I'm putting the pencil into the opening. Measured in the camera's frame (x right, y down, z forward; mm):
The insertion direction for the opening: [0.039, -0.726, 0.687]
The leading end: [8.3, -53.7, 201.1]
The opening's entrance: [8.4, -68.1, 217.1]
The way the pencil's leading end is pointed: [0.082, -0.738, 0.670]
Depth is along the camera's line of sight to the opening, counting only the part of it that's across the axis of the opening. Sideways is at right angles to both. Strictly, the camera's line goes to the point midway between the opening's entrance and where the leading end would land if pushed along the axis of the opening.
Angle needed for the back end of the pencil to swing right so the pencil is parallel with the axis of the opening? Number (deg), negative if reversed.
2
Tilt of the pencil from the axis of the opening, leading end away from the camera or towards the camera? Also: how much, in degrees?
towards, 1°
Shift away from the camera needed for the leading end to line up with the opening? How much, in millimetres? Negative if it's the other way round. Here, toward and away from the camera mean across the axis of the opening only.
2
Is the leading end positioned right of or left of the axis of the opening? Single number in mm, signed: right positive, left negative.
1
